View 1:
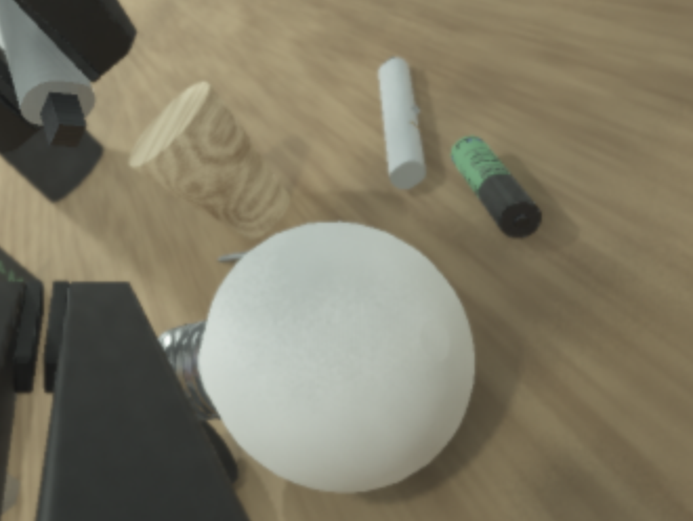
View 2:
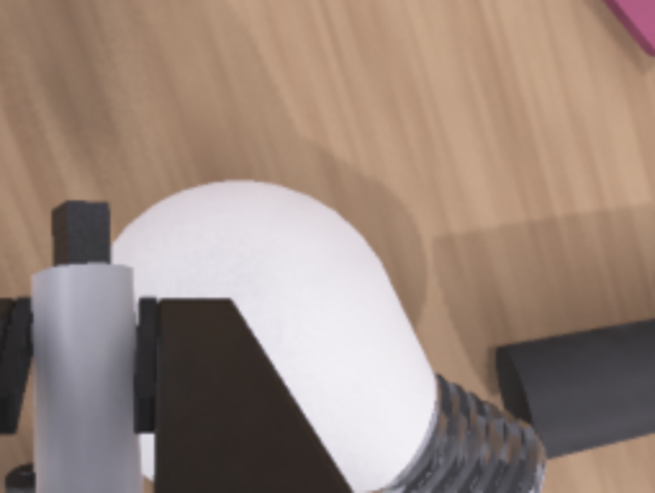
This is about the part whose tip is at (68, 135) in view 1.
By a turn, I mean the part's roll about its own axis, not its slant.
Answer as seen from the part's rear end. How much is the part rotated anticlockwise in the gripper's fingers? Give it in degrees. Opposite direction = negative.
-24

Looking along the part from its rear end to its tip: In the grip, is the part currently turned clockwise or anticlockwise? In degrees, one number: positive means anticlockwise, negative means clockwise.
-24
